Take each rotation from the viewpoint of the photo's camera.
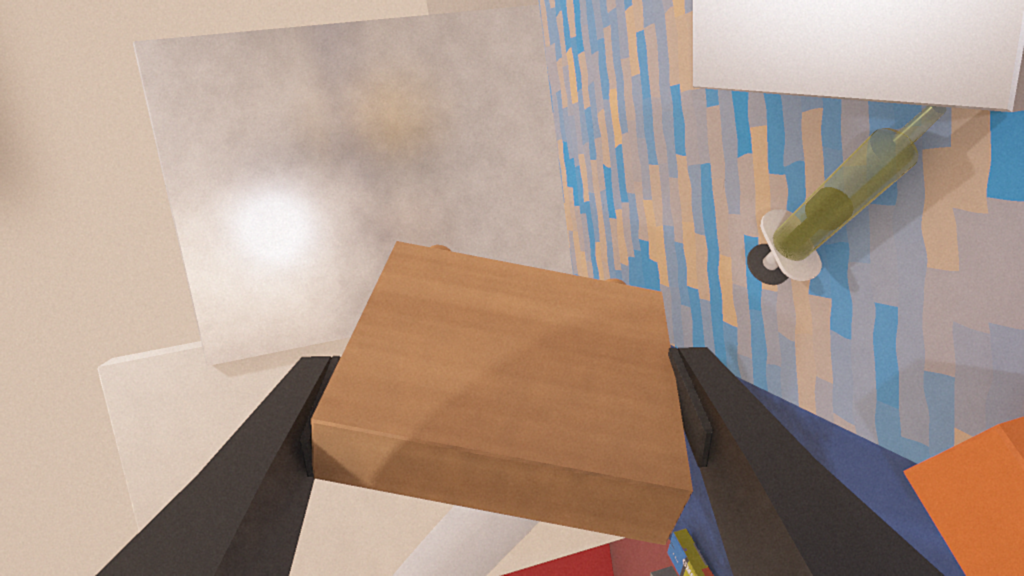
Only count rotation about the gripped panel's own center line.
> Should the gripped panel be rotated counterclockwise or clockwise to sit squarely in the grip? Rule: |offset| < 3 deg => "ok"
Counterclockwise
